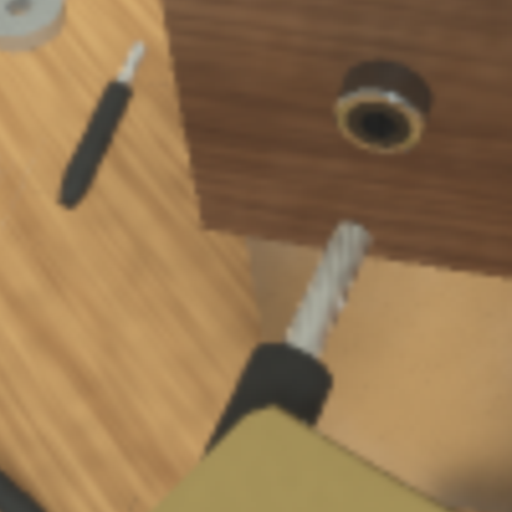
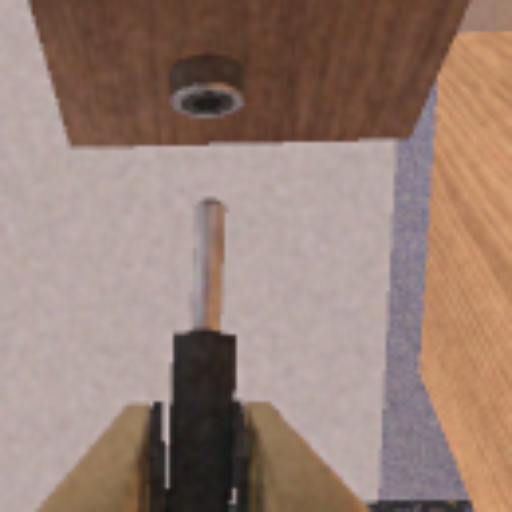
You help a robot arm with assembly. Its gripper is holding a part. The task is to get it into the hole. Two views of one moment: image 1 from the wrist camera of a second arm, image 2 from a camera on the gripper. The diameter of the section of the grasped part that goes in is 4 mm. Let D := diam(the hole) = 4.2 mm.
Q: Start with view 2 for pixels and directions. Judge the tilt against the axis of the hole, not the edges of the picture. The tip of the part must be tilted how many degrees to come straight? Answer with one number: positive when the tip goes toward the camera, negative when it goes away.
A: -7°

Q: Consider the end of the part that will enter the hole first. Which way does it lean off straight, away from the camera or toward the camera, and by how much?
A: Toward the camera, 7°

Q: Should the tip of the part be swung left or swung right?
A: It should be swung left.

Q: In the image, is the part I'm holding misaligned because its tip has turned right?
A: Yes
